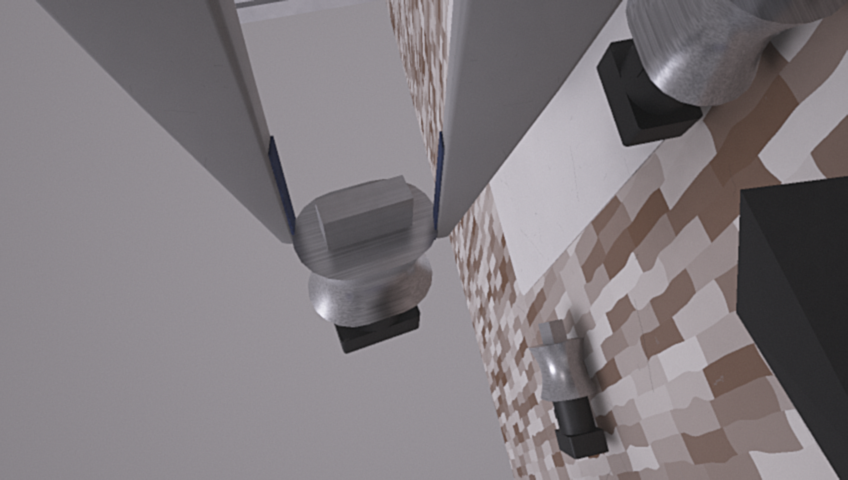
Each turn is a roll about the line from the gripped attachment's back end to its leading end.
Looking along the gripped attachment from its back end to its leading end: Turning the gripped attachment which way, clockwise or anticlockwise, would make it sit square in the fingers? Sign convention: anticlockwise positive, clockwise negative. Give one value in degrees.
-17.7

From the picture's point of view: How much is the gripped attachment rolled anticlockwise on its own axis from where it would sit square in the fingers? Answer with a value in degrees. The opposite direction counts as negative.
17.7

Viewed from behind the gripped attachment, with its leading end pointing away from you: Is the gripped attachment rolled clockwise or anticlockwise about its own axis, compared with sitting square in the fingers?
anticlockwise

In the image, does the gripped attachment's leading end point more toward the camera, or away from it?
away
